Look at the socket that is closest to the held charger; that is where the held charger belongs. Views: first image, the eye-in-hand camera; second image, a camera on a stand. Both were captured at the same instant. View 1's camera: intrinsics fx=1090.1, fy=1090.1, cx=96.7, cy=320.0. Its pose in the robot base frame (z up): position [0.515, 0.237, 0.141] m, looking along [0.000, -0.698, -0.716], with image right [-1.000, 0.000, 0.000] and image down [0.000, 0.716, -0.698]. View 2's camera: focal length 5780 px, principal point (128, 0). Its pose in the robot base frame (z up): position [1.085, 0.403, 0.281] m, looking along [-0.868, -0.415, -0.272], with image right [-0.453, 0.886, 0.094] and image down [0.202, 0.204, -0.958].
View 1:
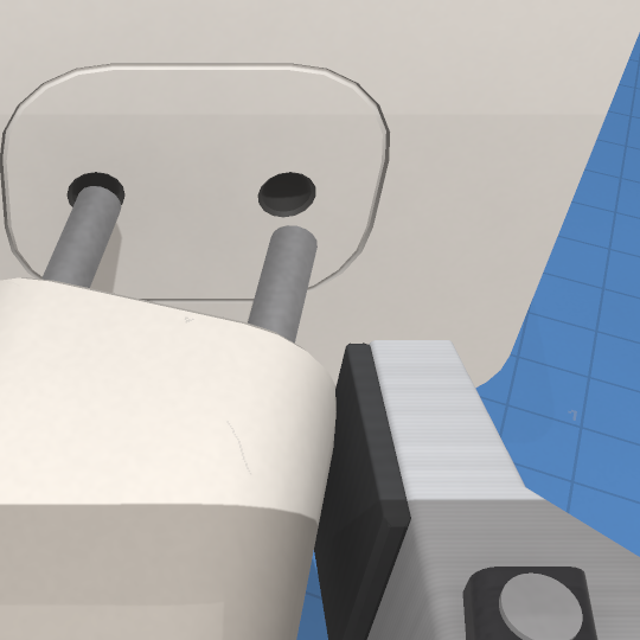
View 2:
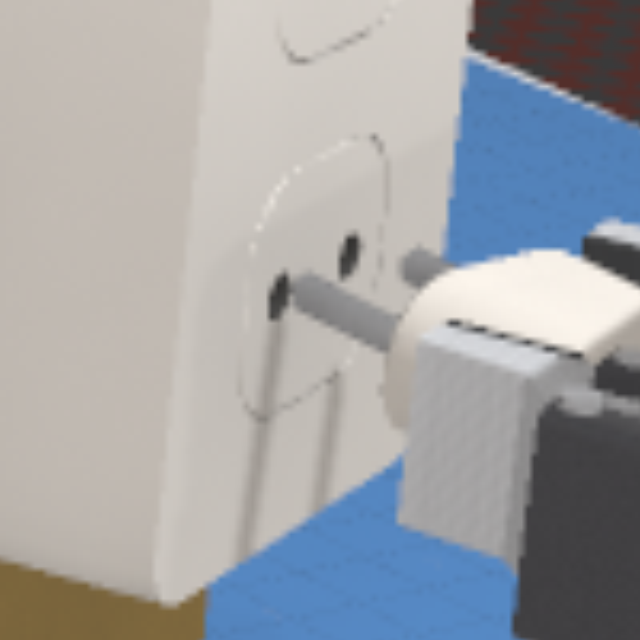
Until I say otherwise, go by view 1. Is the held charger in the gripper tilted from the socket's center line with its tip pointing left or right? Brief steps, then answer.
Tip at (196, 218)
30 mm back along its center line: (108, 480)
If it were straight, that would be at (221, 474)
The difference has a component of 114.4 px left
At about 12.87 px/mm, that's 114.4 / 12.87 = 8.9 mm
Its back end leans asin(8.9 / 30) = 17° that way, so its tip points right
Final answer: Right
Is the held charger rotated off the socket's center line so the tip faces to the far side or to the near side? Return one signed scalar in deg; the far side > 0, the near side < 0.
-3
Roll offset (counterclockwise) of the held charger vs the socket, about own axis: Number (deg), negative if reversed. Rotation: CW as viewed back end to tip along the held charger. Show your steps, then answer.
Across its tip, its midline runs from (80, 195) to (317, 243)
Matched to the socket, that would run from (80, 195) to (317, 243)
So it's rolled about 0°
Final answer: 0
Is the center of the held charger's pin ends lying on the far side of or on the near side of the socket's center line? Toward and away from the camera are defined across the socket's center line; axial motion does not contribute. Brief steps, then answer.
View 1: tip at (196, 218), socket at (191, 195)
View 2: tip at (355, 275), socket at (315, 275)
Let g be the gap along the axis, d the offset away from view 1's camera, and s the offset to the right in view 1
s ≈ 0.3 mm
In view 1 it looks 2.3 mm out along the axis: 0.64 g + 0.77 d = 2.3
In view 2 it looks 4.5 mm out along the axis: 0.93 g + 0.17 d + 0.33 s = 4.5
Solving: g = 4.9 mm, d = -1.1 mm
Final answer: Near side
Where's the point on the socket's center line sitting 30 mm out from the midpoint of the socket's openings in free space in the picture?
(214, 432)
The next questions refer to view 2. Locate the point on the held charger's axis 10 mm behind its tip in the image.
(419, 308)
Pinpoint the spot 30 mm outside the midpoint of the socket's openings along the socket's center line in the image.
(554, 335)
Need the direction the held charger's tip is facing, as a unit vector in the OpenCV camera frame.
[-0.71, -0.34, 0.62]
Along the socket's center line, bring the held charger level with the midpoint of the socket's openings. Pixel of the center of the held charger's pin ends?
(316, 266)
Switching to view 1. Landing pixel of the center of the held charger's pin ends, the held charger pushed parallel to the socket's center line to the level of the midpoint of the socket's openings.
(193, 186)
